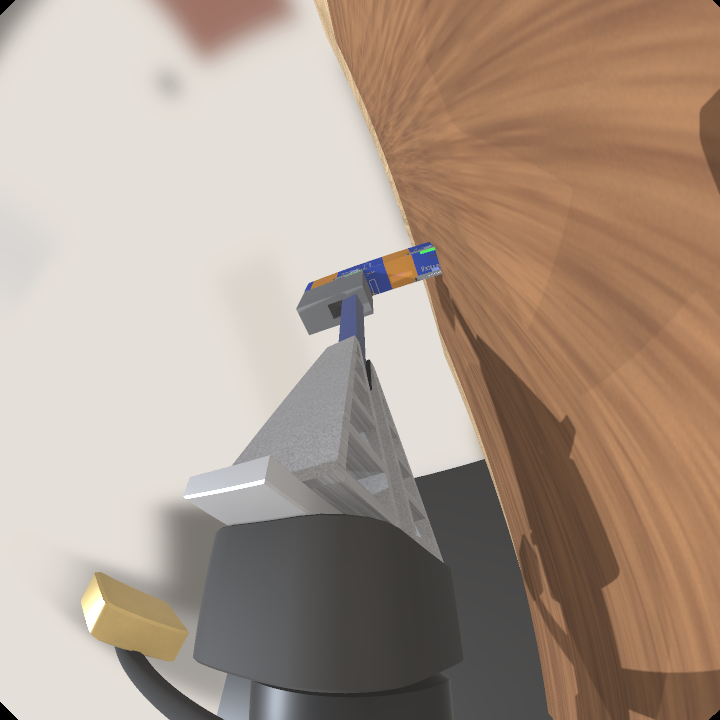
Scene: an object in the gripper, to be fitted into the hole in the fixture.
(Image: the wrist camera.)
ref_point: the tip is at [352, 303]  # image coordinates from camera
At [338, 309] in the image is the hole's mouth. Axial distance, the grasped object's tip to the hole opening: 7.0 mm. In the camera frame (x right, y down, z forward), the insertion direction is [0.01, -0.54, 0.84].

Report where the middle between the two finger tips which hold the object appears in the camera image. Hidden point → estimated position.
[351, 357]

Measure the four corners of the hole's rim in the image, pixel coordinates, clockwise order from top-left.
[327, 305], [342, 299], [349, 313], [333, 319]

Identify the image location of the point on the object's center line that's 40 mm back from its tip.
[352, 334]

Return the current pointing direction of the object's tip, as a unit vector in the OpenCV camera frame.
[-0.02, -0.60, 0.80]

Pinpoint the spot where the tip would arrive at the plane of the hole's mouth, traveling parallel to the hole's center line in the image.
[353, 299]

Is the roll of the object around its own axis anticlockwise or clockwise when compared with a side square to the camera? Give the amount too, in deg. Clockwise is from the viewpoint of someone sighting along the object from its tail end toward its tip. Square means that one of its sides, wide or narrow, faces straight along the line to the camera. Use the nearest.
anticlockwise, 28°

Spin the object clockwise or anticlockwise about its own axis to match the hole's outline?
clockwise

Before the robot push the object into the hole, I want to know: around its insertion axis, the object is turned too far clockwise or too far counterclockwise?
Too far counterclockwise

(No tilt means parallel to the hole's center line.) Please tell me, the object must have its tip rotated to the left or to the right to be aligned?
To the right.

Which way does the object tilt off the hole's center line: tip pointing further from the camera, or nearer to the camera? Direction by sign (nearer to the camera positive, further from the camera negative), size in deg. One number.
4

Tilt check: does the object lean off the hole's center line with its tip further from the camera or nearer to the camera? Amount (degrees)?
nearer, 4°

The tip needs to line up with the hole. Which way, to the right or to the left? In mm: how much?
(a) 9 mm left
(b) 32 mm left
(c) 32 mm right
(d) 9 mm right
a

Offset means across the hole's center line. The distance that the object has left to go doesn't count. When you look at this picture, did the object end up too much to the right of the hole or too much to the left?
right

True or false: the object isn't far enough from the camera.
True

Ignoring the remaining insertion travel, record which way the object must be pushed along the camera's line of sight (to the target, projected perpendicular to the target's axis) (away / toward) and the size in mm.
Away, 9 mm
